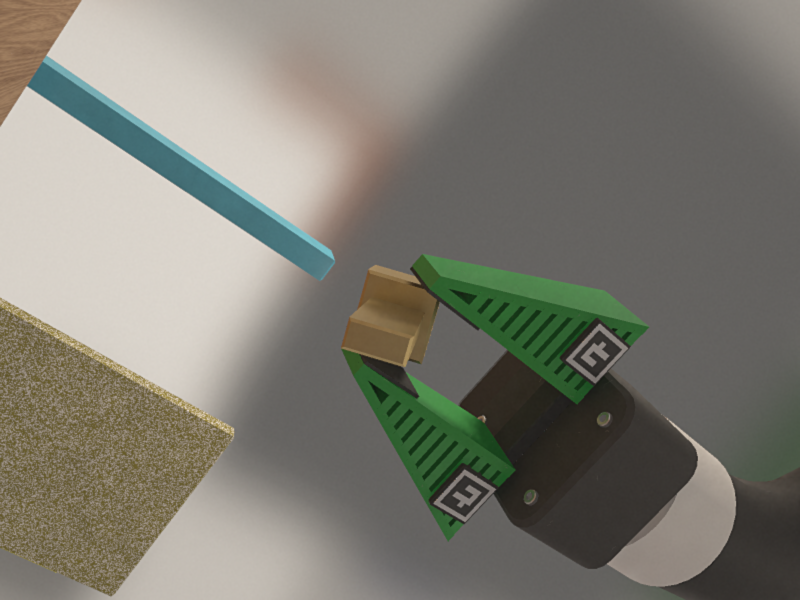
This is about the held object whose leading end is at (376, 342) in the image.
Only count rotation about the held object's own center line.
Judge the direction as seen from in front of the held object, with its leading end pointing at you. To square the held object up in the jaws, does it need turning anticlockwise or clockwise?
clockwise

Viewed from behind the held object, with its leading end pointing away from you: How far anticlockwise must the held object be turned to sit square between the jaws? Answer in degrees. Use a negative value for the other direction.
25
